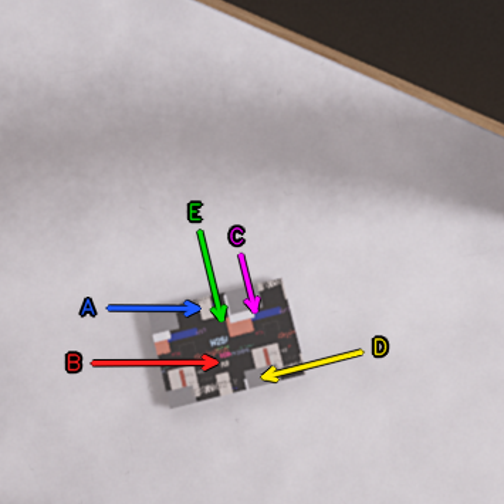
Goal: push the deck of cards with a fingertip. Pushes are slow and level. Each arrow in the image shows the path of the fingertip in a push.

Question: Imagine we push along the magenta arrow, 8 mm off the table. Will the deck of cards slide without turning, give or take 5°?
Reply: No.
